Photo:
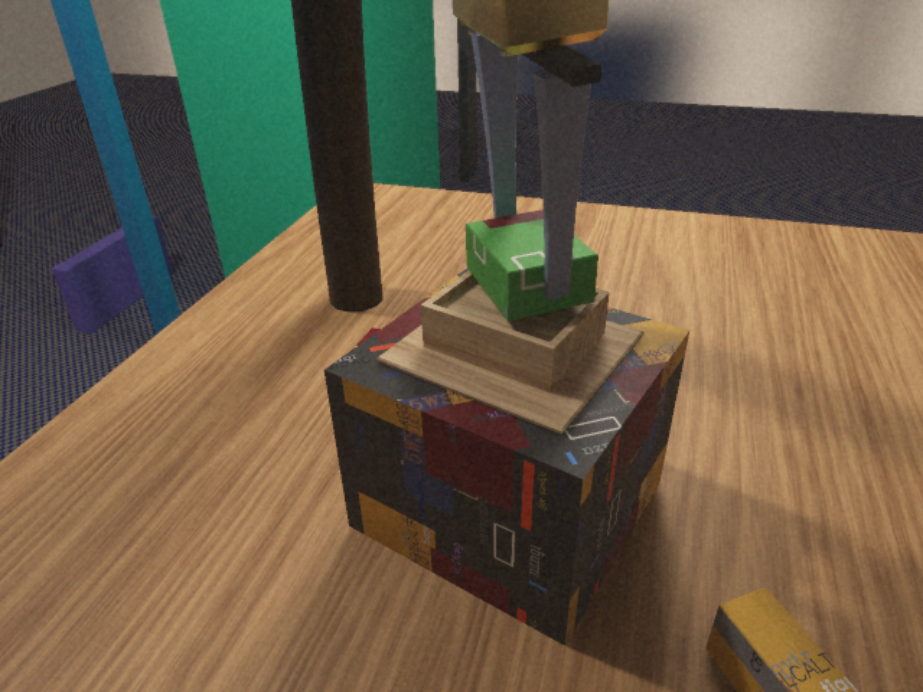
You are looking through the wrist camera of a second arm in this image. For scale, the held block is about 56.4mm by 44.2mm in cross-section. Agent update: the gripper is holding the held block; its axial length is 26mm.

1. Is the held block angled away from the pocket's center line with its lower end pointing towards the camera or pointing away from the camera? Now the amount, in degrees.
1 degree away
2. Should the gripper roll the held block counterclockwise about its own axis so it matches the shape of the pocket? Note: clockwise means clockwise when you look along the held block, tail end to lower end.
yes
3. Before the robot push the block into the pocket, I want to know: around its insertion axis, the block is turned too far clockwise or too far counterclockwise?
Too far clockwise
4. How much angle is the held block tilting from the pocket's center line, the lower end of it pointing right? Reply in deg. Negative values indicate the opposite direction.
1
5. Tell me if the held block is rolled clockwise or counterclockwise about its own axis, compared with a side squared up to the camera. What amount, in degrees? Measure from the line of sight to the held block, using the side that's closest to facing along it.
24 degrees counterclockwise
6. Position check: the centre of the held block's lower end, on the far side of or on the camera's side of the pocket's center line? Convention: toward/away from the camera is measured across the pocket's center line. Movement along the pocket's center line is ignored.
far side
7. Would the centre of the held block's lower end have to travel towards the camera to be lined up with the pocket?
yes
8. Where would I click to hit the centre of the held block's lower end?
(527, 284)
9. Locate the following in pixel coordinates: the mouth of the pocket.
(516, 298)
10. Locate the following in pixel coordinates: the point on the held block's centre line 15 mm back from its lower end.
(528, 257)
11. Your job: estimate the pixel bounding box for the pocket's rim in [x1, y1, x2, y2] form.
[431, 262, 599, 342]
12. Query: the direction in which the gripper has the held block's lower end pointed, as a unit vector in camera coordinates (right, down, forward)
[0.04, 0.82, 0.57]
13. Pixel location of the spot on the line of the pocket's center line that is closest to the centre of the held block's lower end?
(516, 296)
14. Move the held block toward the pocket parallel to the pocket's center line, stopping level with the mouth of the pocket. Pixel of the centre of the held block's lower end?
(527, 286)
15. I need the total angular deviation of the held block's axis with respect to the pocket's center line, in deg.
1
